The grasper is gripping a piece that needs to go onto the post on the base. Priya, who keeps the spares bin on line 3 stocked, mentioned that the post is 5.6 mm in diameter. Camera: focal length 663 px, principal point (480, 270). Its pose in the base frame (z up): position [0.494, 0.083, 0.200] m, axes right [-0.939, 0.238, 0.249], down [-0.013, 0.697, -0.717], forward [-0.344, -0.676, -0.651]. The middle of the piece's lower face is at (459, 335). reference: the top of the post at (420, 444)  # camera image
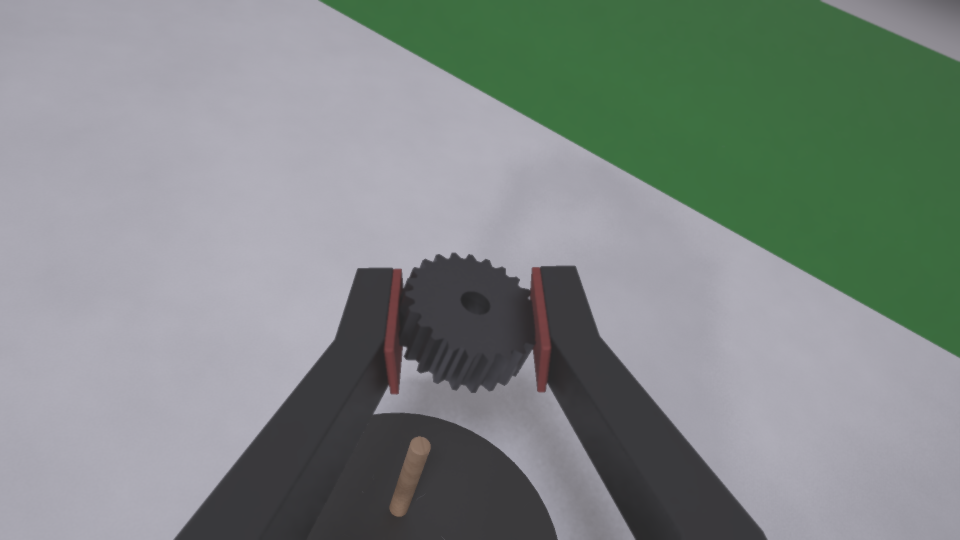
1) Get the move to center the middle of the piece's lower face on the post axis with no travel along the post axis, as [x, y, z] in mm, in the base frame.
[0.2, -0.1, 0.0]
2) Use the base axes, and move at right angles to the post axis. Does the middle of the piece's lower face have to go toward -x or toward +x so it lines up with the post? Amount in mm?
+x, 0.2 mm
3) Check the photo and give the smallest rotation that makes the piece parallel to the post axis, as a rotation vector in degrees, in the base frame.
[1, 4, 0]
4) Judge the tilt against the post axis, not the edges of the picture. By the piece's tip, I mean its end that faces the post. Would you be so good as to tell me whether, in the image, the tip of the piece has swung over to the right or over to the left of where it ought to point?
It has swung 4° over to the left.
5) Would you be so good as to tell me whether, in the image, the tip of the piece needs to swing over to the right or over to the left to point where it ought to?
It needs to swing 4° over to the right.
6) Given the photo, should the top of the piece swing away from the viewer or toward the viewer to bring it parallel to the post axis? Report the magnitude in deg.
toward, 1°
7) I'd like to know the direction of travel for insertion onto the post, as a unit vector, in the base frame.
[0.00, 0.00, -1.00]
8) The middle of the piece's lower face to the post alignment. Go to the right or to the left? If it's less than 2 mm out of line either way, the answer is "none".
none
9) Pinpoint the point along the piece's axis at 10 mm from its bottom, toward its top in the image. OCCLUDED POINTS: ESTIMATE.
(474, 305)
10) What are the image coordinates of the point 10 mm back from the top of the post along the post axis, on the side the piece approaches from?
(428, 423)
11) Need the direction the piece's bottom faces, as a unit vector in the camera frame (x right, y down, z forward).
[-0.33, 0.70, 0.63]
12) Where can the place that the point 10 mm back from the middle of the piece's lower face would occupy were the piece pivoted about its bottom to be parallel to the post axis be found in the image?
(470, 304)
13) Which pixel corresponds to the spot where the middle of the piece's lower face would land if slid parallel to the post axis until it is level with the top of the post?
(421, 444)
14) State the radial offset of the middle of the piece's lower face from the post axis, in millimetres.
0.2 mm
